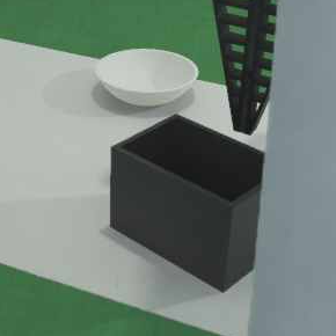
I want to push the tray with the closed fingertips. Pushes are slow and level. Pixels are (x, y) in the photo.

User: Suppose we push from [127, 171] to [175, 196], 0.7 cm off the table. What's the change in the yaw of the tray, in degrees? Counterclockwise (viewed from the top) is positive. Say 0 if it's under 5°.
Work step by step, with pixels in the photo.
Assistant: In the photo, it goes mostly right.
The center of mass is at [197, 203]. Projected to the push's height, it's at [195, 227].
The push's line passes above the center of mass.
Pushing right, above the center of mass, turns it clockwise.
Answer: -14
